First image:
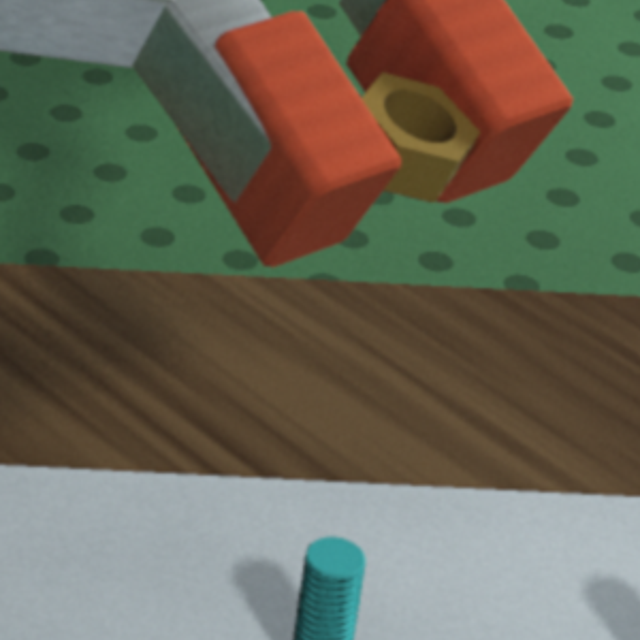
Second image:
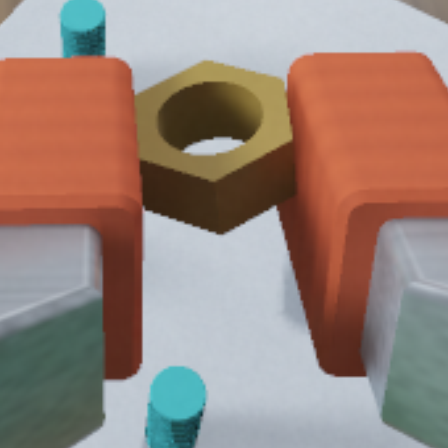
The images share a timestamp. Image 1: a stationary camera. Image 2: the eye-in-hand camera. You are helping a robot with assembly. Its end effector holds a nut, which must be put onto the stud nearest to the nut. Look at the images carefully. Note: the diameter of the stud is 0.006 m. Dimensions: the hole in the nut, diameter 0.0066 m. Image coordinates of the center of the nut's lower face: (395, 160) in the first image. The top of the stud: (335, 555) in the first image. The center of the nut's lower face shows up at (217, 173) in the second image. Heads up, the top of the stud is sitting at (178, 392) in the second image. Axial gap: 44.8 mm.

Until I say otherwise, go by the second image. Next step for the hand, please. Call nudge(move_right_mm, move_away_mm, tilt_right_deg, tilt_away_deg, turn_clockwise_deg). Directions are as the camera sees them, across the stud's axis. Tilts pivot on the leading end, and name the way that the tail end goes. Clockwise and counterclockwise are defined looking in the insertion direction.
nudge(0.0, 0.0, 13, -13, 0)
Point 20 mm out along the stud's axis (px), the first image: (360, 391)
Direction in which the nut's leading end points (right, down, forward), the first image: [-0.33, 0.71, 0.63]
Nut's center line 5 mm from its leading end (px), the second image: (209, 117)
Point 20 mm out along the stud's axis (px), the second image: (191, 318)
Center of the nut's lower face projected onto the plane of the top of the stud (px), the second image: (178, 392)
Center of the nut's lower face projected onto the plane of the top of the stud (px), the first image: (335, 555)
